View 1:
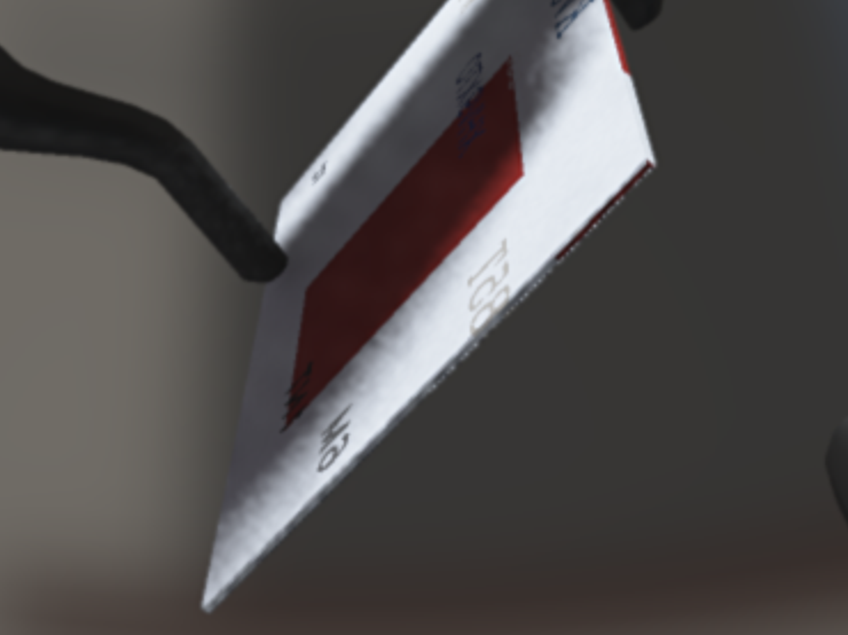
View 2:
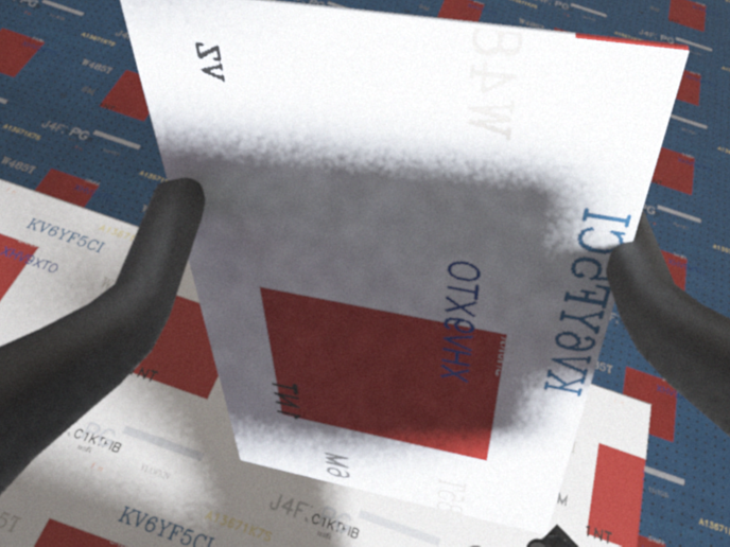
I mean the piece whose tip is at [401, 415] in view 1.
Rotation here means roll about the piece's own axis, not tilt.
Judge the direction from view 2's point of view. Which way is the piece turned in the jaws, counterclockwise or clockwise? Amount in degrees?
Clockwise, 15°
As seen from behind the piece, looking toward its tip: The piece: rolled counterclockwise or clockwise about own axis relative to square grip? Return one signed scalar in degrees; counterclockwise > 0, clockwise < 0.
-15
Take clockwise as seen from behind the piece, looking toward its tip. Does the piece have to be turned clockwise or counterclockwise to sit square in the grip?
Counterclockwise
